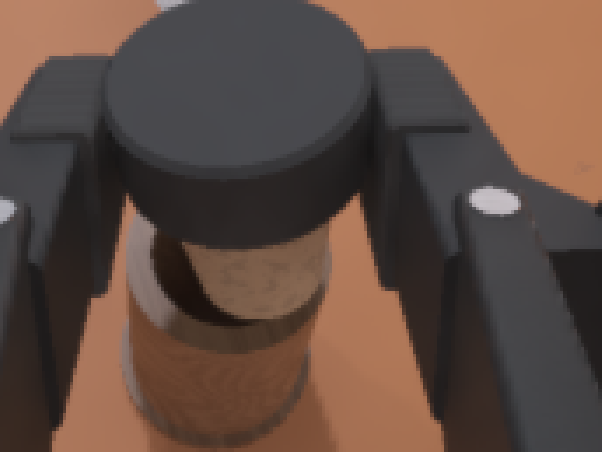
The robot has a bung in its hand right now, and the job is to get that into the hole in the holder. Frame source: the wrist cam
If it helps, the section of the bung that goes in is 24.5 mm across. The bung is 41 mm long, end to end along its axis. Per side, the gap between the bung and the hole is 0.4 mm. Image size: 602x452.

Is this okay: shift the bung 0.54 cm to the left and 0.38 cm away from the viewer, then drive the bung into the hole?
Not yet. Swing the bung's back end 11° to the right and 8° toward the viewer, pivoting on its lower end. Then make that move, and guide it straight in.
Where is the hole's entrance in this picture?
(229, 251)
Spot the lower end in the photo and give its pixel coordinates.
(261, 264)
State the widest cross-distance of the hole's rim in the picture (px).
155 px
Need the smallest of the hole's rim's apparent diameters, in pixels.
141 px
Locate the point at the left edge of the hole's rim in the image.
(153, 238)
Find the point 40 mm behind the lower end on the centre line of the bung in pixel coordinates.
(235, 76)
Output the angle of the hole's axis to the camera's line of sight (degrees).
27°
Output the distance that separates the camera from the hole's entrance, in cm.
14.9 cm
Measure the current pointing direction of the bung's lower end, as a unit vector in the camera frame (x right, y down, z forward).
[0.10, 0.75, 0.66]
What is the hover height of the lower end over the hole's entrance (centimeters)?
0.51 cm
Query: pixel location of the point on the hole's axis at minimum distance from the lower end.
(231, 237)
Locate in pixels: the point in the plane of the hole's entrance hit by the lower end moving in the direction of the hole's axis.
(258, 279)
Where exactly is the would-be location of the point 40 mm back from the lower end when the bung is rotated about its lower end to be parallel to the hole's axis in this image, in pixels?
(291, 116)
